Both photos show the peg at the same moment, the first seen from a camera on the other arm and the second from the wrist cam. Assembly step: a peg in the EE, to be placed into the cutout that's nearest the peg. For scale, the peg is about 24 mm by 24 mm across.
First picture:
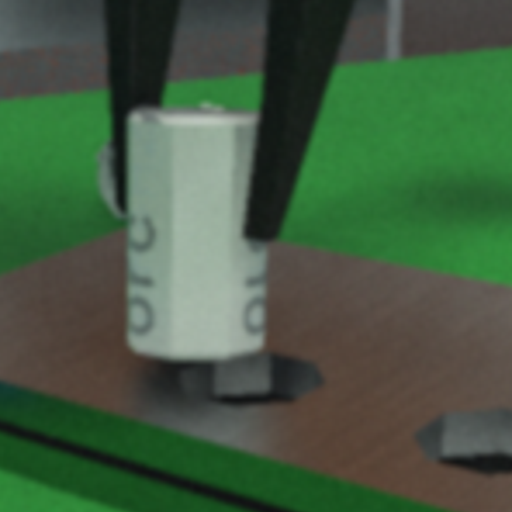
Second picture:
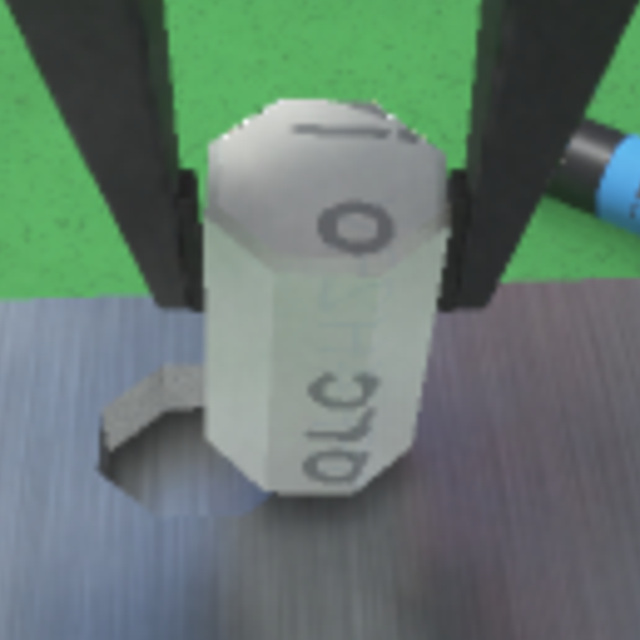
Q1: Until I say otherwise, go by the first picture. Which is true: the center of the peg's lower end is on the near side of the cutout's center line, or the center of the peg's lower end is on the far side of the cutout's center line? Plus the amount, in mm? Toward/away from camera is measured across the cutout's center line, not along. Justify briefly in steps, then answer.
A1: The first picture: tip at (194, 346), cutout at (251, 378)
The second picture: tip at (309, 413), cutout at (202, 436)
Let g be the gap along the axis, d the offset away from the first picture's camera, and s the offset to the right in the first picture
s ≈ -10.2 mm
In the first picture it looks 5.9 mm out along the axis: 0.93 g + 0.37 d + 0.01 s = 5.9
In the second picture it looks 1.6 mm out along the axis: 0.68 g - 0.61 d - 0.41 s = 1.6
Solving: g = 3.3 mm, d = 7.9 mm
Answer: Far side, 7.9 mm
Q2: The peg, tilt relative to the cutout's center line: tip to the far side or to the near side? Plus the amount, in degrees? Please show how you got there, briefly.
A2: If it were straight, the peg would be seen about 70° from end-on
It's seen about 78° from end-on
Its rear end leans 78 - 70 = 8° to the far side, so its tip points to the near side
Answer: Near side, 8 degrees
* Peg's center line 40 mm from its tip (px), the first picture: (198, 115)
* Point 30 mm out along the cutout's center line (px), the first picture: (249, 210)
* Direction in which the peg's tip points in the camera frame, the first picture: [-0.01, 0.93, 0.38]
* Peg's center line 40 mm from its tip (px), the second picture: (327, 179)
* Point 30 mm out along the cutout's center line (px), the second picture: (185, 246)
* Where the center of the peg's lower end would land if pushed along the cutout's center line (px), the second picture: (309, 432)
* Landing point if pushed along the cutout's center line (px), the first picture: (195, 363)
